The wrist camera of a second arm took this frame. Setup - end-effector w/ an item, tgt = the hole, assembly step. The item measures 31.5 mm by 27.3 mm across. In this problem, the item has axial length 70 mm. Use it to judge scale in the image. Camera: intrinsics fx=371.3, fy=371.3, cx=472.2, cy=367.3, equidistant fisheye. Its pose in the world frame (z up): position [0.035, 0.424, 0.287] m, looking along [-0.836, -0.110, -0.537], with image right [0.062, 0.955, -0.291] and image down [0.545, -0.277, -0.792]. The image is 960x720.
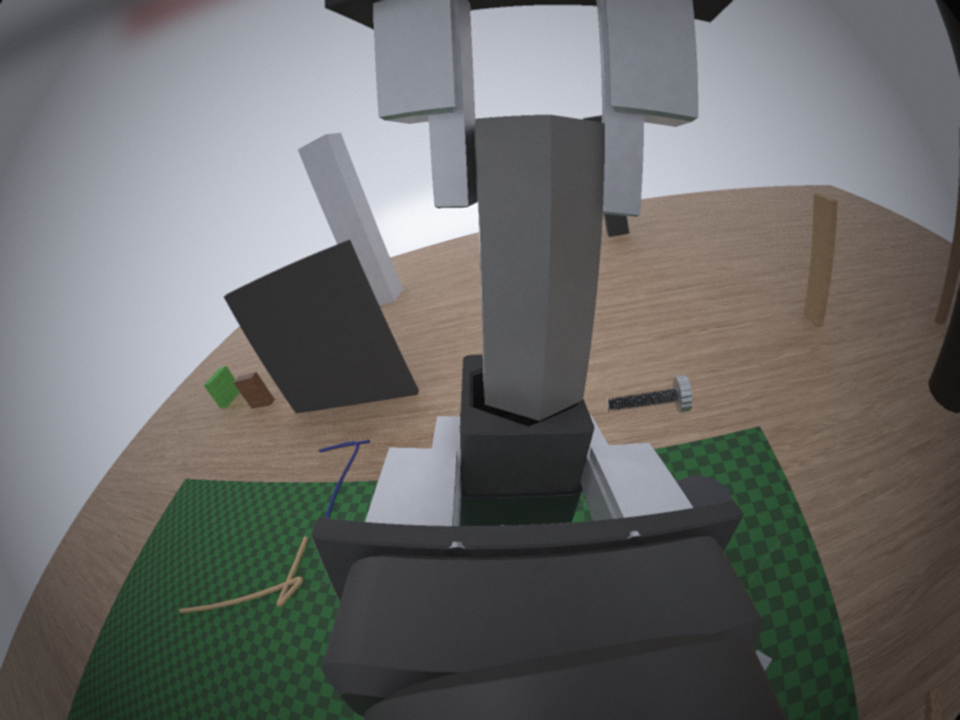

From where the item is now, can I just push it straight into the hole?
No. Tilt the item's tail end 2° to the right, pivoting on its leading end. Move the item 3 mm to the left and 1 mm nearer to the camera. Then push it straight in.
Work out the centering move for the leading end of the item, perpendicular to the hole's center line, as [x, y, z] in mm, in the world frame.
[-0.1, -2.6, 0.8]
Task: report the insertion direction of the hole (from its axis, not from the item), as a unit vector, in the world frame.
[0.03, -0.29, -0.96]
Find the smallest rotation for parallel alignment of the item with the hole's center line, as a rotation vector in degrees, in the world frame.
[-2, 0, 0]
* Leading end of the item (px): (531, 385)
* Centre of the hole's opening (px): (521, 387)
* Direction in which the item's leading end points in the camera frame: [0.04, 0.85, 0.52]
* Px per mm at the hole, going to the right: 3.4
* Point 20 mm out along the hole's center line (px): (526, 324)
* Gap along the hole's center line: 1 mm
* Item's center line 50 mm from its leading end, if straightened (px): (545, 207)
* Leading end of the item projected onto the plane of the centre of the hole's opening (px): (531, 387)
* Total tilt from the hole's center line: 2°
